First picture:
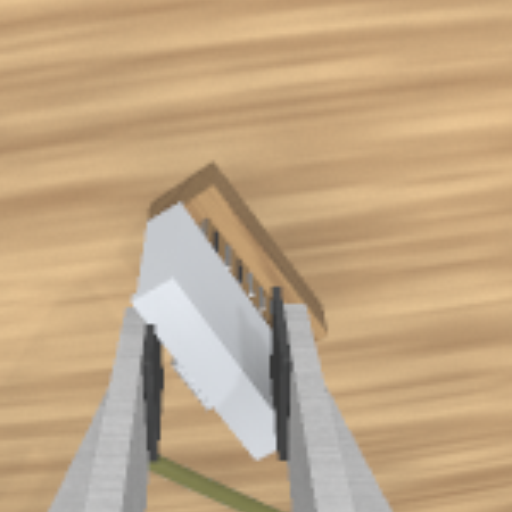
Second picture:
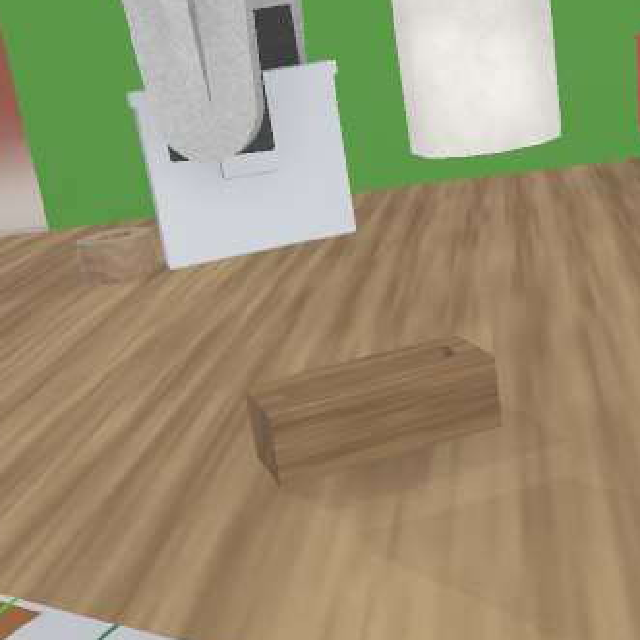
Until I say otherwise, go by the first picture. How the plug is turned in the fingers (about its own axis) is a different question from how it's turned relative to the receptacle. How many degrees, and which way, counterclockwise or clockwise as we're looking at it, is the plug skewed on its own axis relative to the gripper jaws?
31.8 degrees counterclockwise
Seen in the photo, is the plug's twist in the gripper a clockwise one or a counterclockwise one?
It's a counterclockwise twist.
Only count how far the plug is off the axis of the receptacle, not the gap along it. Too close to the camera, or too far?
Too close.
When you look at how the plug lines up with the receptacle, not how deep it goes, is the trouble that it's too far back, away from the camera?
No
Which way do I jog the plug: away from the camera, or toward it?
away
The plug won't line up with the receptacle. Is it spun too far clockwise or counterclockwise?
It's spun 3.1° too far clockwise.
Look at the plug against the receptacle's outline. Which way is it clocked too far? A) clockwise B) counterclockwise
A
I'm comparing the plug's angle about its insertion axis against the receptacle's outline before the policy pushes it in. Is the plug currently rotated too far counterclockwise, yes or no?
No.
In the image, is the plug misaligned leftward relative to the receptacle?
Yes
